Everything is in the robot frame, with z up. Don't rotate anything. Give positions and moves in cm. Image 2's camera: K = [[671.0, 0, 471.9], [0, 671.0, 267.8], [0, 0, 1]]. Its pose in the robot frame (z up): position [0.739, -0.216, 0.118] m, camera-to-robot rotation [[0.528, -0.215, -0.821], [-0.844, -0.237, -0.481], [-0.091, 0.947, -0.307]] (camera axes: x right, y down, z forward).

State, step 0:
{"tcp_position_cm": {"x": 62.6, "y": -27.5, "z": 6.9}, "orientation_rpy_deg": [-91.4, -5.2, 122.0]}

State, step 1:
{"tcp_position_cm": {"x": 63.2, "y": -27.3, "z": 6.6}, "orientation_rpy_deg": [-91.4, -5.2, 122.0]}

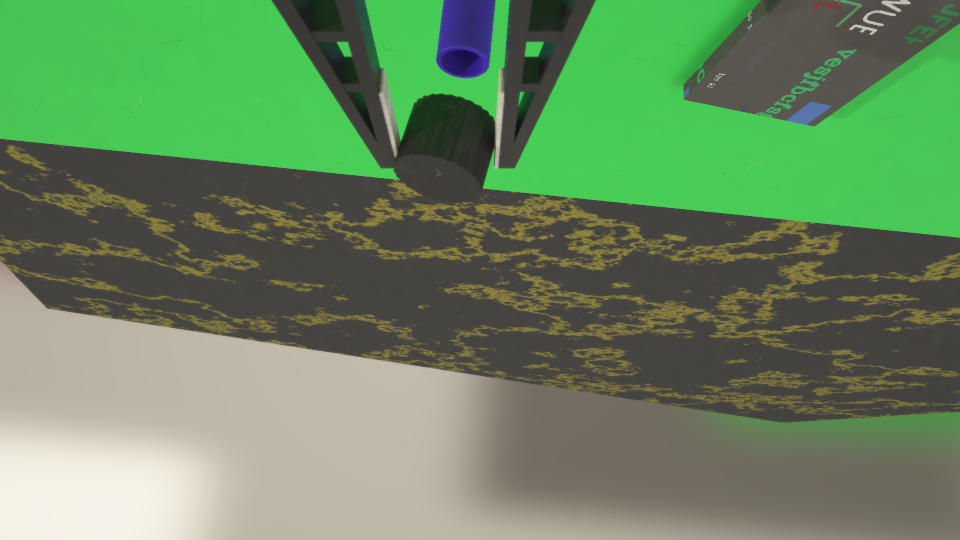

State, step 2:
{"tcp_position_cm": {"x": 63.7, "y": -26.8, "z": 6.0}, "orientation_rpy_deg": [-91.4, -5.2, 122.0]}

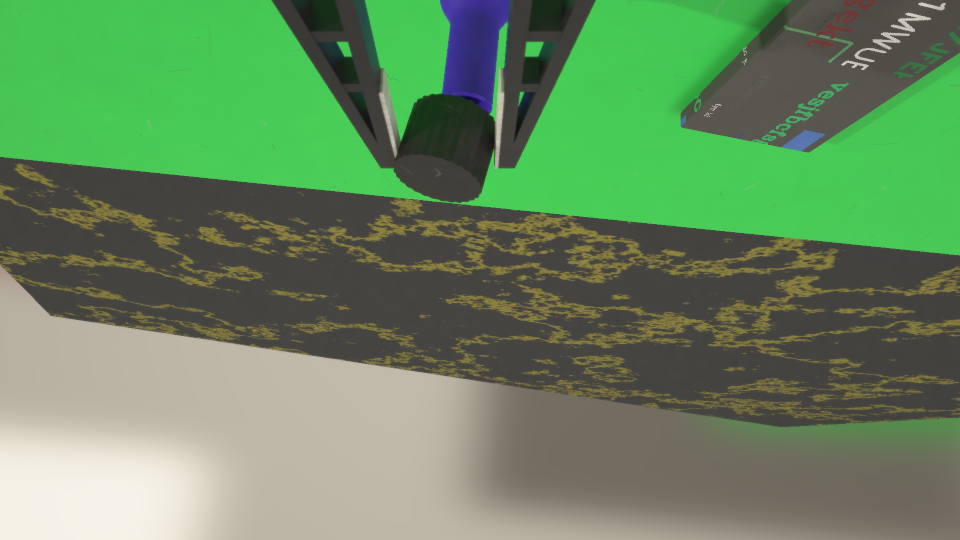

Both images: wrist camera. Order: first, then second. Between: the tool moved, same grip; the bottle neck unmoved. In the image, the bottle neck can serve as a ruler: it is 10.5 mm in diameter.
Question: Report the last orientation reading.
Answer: [-91.4, -5.2, 122.0]
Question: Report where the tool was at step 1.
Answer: {"x": 63.2, "y": -27.3, "z": 6.6}
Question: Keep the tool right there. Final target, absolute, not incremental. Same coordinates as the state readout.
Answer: {"x": 63.7, "y": -26.8, "z": 6.0}
